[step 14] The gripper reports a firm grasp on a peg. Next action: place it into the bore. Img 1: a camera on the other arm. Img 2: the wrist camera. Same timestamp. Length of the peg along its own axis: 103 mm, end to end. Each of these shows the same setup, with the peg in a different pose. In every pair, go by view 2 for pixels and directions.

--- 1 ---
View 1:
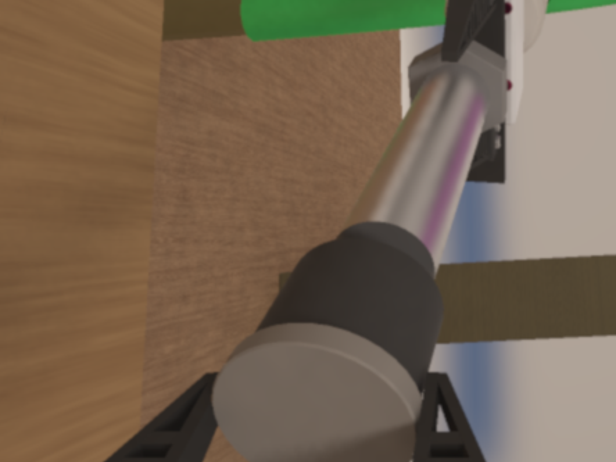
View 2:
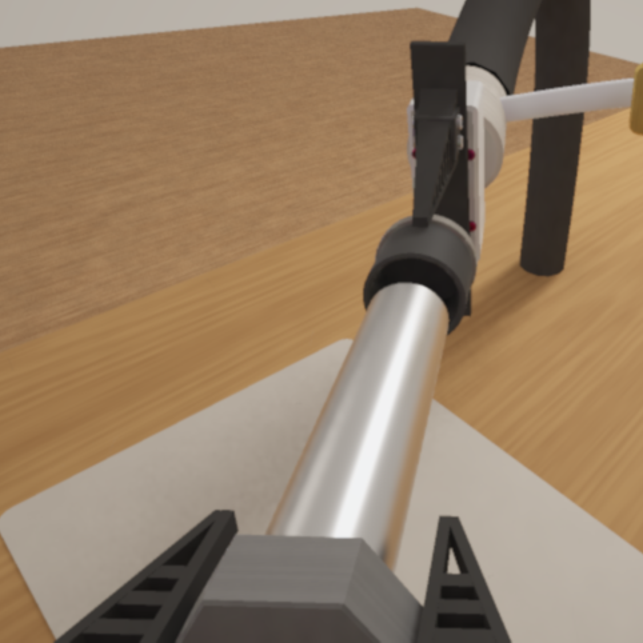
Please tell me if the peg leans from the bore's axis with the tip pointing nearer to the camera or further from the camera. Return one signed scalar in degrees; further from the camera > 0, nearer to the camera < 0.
0.0
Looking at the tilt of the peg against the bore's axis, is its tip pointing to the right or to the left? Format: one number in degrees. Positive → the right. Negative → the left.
0.0
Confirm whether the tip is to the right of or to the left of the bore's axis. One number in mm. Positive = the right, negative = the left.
0.0
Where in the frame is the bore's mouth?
(414, 300)

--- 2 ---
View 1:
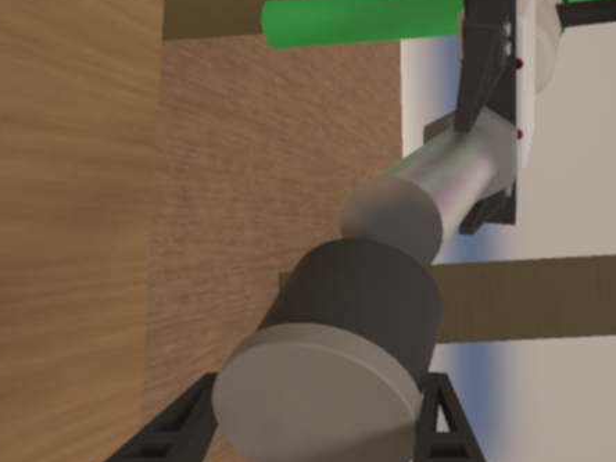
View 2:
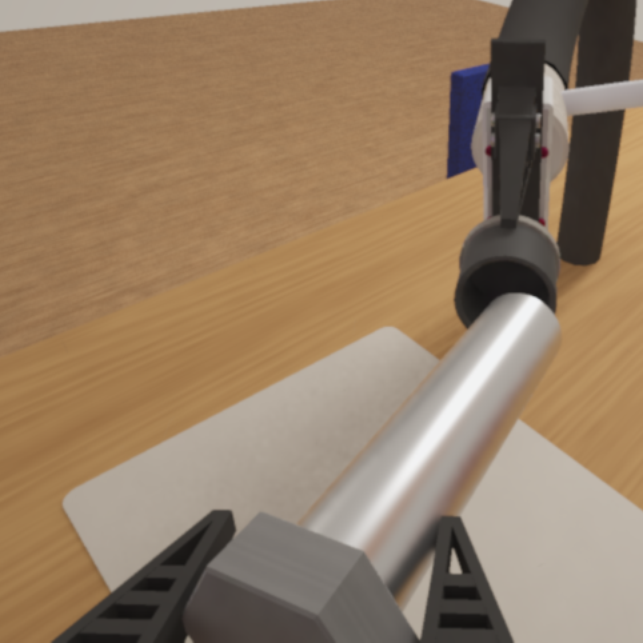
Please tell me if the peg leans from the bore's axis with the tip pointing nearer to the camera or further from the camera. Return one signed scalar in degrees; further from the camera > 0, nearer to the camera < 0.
0.4
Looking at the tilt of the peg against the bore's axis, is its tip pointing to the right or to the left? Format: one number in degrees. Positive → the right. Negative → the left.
19.3
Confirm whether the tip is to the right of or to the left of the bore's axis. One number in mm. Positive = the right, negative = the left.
5.8
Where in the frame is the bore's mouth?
(505, 301)

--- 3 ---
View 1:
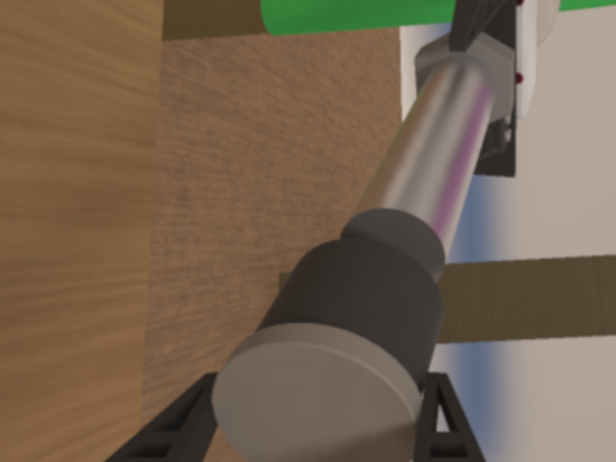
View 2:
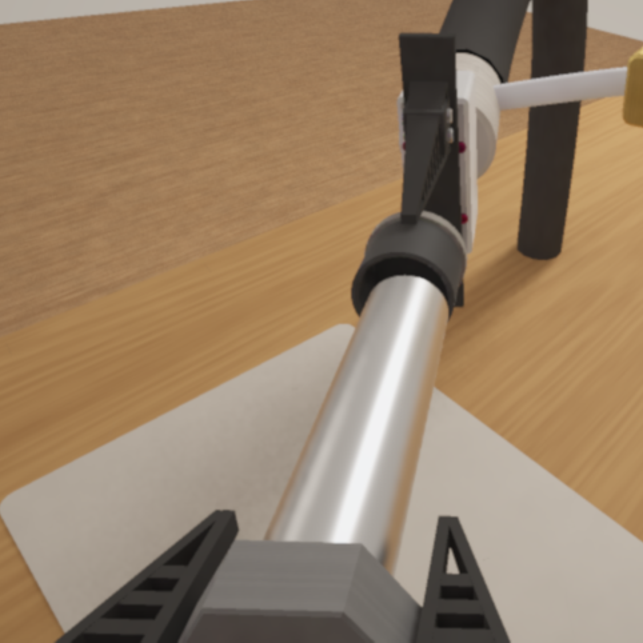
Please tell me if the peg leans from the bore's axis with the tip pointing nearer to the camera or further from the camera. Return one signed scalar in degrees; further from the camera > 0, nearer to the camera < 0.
0.0
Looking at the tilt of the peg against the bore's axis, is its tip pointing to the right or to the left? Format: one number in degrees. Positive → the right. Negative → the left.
0.0
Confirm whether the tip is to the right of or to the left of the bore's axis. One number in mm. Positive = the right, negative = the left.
2.6
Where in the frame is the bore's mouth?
(402, 298)
